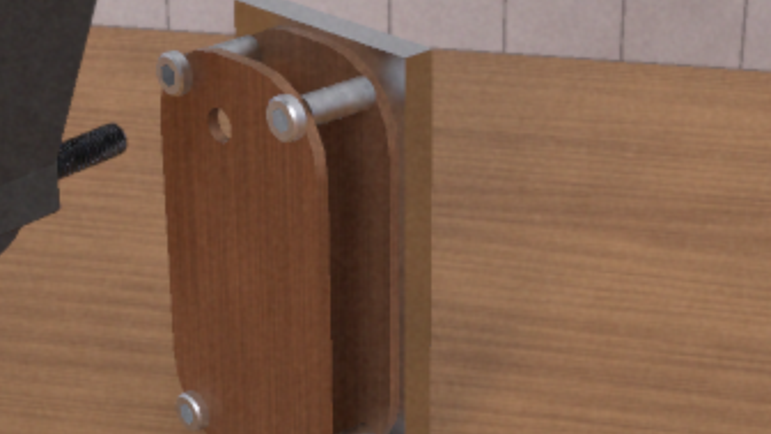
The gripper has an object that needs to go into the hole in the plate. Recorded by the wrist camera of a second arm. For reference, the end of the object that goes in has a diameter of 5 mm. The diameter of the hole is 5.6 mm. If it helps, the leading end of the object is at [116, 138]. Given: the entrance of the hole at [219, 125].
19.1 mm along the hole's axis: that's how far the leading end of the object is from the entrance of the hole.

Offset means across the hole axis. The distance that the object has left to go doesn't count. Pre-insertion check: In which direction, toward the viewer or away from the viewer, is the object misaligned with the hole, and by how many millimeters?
Toward the viewer, 1.6 mm
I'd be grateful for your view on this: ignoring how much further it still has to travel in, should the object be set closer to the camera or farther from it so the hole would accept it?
farther
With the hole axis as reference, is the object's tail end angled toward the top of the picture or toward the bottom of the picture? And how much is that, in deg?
3° down
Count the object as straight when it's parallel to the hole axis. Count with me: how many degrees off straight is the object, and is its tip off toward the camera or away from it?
8 degrees, away from the camera.
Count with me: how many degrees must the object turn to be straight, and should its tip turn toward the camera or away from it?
8 degrees, toward the camera.
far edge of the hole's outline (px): [209, 128]
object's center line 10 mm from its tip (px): [65, 159]
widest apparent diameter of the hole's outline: 37 px
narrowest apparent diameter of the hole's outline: 21 px
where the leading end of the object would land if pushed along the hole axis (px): [219, 105]
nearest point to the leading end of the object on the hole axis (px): [117, 159]
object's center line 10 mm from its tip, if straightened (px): [58, 156]
